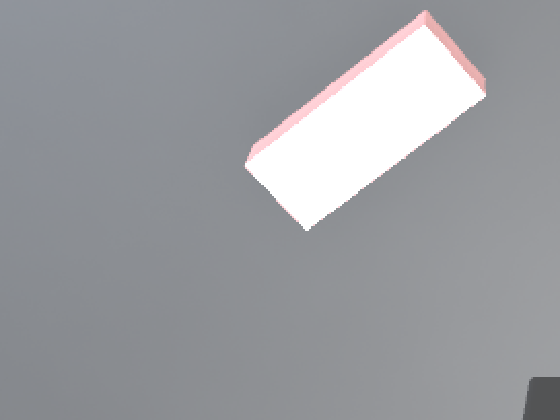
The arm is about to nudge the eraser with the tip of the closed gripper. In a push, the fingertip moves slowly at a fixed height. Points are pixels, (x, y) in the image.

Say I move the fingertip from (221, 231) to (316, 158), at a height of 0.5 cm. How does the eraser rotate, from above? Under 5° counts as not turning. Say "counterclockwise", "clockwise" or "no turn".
no turn
